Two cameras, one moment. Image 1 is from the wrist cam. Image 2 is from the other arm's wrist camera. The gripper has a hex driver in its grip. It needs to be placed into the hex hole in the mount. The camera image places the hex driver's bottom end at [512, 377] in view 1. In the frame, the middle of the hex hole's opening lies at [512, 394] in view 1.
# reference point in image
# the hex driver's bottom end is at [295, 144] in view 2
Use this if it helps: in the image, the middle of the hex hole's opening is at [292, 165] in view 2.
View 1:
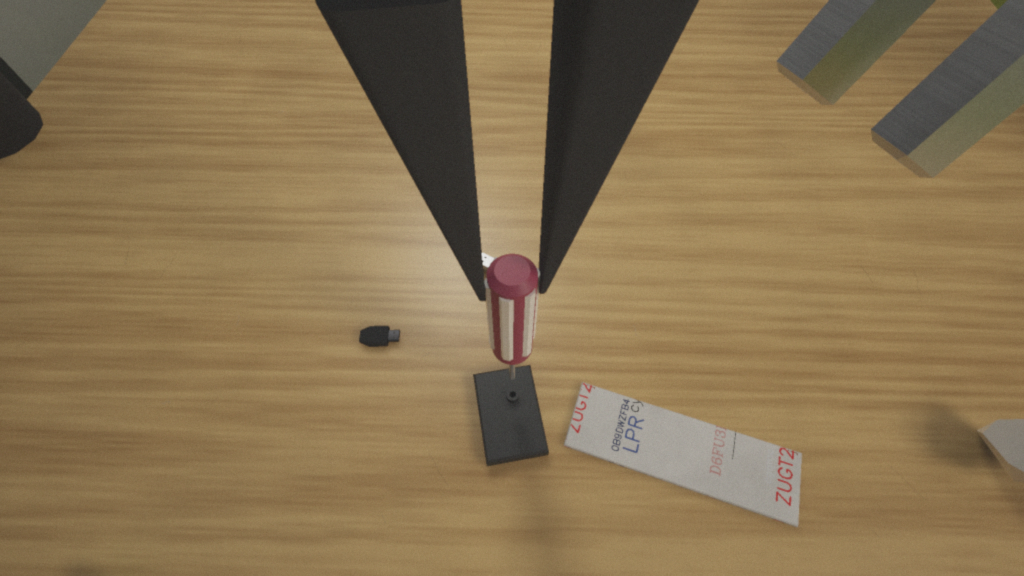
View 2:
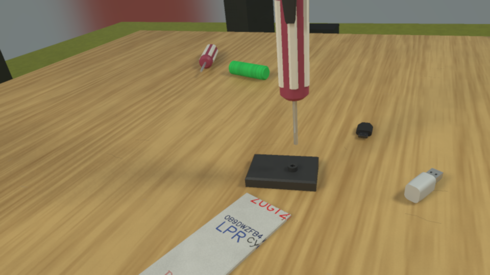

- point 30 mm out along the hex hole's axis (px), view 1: [512, 374]
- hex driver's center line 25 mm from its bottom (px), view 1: [512, 358]
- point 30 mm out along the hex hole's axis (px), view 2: [291, 130]
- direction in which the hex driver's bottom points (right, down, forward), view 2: [0.09, 0.87, 0.48]
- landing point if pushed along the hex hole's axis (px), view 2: [296, 165]
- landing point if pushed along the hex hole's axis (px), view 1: [512, 389]
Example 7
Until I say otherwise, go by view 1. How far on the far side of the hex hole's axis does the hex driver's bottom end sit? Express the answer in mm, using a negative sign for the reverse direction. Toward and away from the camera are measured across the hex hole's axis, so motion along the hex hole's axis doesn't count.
2.9
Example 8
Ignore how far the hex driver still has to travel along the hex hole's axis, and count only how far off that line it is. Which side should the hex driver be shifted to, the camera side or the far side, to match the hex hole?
The camera side, 2.9 mm.
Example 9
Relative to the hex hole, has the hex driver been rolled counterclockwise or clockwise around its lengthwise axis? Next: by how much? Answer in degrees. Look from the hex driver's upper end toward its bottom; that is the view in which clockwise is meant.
Hard to tell from this view: somewhere between 35 deg clockwise and 9 deg counterclockwise. I'd look again from closer, or from another side.
